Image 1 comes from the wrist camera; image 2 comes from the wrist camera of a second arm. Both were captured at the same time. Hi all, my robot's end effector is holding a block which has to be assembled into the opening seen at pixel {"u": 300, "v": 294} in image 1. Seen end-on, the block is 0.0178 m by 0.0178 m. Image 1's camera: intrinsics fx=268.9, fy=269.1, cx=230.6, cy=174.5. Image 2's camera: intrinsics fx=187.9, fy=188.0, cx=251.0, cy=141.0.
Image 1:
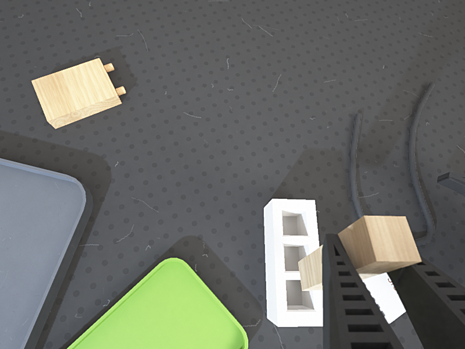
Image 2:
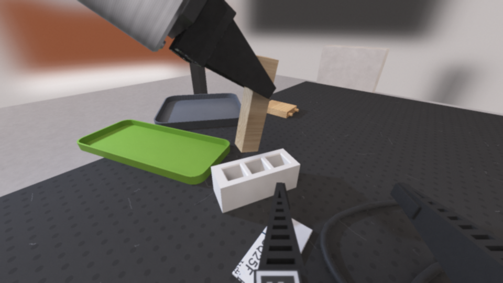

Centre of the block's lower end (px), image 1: (313, 276)
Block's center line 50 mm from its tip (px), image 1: (349, 258)
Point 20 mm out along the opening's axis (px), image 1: (310, 297)
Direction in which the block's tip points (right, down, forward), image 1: [-0.10, 0.50, 0.86]
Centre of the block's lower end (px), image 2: (246, 147)
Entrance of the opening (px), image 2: (234, 171)
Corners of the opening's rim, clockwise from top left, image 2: (222, 168), (239, 163), (246, 174), (228, 180)
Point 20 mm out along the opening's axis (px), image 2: (233, 156)
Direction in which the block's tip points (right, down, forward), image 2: [-0.18, 0.88, 0.44]
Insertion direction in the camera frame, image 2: [-0.01, 0.86, 0.51]
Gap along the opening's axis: 2.7 cm
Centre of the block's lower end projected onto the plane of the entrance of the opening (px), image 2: (246, 168)
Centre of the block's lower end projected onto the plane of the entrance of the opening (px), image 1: (299, 275)
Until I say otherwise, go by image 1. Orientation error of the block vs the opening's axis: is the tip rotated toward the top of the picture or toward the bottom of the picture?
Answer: Down
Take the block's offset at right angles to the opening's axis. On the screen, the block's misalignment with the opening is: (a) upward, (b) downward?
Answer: (a) upward
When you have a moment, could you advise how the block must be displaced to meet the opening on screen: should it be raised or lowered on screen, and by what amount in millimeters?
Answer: Lowered, 13 mm
